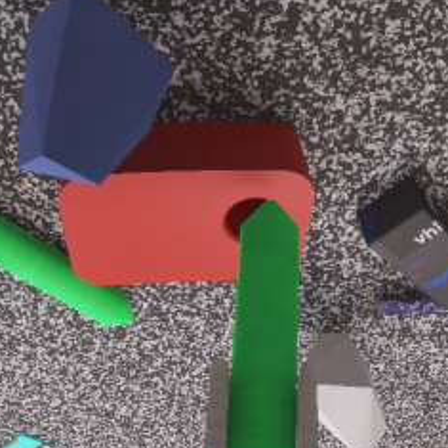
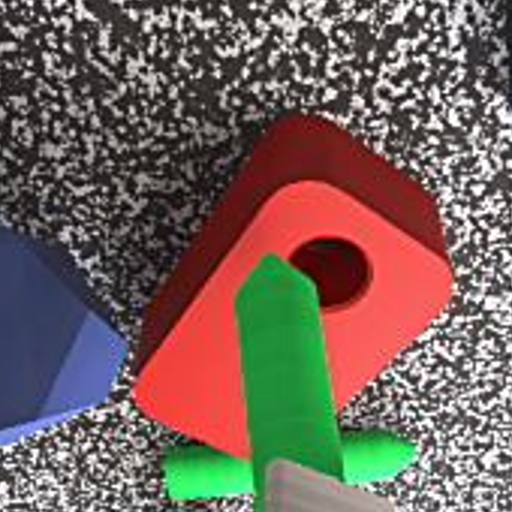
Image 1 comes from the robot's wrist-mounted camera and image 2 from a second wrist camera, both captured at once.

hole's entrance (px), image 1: [254, 221]
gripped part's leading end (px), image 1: [271, 204]
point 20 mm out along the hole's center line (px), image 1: [261, 272]
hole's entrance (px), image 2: [326, 276]
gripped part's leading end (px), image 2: [270, 260]
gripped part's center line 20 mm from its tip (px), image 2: [282, 350]
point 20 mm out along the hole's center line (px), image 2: [331, 342]
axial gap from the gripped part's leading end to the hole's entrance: 9.8 mm
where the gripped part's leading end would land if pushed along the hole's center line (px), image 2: [270, 228]
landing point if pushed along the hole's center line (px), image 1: [267, 181]

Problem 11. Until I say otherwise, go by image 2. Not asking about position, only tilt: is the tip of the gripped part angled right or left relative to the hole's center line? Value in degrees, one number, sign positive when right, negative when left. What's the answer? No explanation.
-5

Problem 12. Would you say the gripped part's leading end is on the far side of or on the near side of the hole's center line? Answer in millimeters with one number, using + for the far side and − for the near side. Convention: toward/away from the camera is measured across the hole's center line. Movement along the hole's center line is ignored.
-11.0

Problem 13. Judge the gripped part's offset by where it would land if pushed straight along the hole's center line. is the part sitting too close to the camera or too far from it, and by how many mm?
too close to the camera, 11.0 mm

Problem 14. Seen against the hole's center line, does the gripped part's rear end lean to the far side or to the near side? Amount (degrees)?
13° to the far side

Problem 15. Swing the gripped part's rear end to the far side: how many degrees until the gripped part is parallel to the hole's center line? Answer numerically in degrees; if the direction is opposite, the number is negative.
-13

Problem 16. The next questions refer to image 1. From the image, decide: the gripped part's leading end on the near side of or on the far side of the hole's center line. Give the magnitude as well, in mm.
14.3 mm to the near side

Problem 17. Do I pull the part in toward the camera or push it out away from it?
Push it out away from the camera, 14.3 mm.
